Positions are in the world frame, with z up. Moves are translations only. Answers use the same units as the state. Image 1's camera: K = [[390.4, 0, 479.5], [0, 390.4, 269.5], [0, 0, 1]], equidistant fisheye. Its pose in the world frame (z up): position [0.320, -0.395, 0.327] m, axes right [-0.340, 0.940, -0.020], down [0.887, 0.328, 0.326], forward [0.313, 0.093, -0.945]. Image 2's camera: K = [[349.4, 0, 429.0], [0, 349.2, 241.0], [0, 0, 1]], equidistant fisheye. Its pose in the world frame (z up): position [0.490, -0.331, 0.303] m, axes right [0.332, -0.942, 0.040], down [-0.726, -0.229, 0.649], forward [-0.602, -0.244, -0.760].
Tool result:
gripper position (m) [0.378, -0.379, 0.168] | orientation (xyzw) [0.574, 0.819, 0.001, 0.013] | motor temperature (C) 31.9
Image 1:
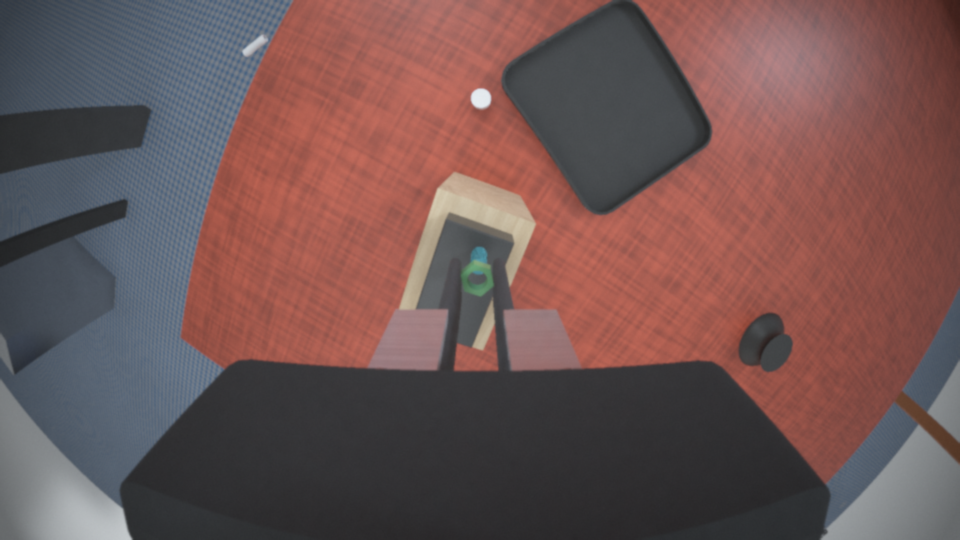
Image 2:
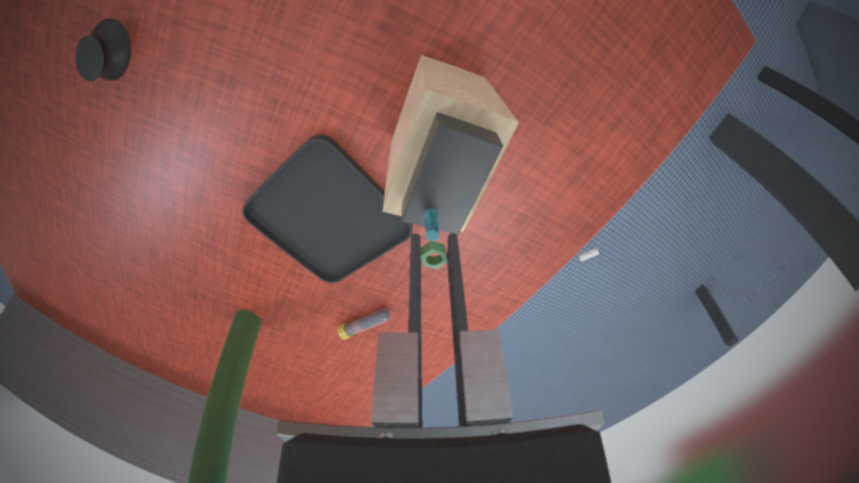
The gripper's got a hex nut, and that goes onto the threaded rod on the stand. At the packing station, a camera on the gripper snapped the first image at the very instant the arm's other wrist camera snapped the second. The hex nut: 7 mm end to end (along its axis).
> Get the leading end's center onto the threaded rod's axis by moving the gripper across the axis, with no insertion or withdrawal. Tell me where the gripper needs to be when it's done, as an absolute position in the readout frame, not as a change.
[0.378, -0.379, 0.168]
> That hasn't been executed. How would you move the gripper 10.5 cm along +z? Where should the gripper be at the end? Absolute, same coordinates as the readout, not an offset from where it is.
[0.378, -0.379, 0.273]
